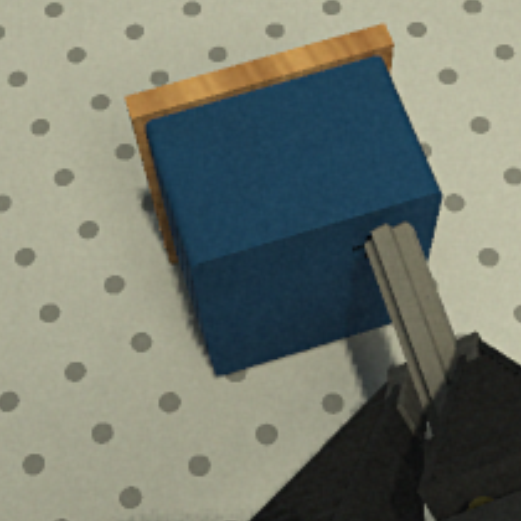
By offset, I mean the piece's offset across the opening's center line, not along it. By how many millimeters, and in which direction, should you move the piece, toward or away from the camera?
13.2 mm away from the camera
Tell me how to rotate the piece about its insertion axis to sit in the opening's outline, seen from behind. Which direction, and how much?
Clockwise, 28 degrees
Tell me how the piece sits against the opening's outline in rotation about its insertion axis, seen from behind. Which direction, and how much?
Counterclockwise, 28 degrees
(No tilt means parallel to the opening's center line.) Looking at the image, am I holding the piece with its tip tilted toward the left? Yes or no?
No
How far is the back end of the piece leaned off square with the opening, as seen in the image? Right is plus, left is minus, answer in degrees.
-2°
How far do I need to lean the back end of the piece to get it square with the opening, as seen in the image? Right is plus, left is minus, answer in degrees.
2°
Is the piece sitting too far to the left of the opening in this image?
No
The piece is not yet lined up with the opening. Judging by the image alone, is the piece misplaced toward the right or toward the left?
Toward the right
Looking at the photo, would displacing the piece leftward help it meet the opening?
Yes
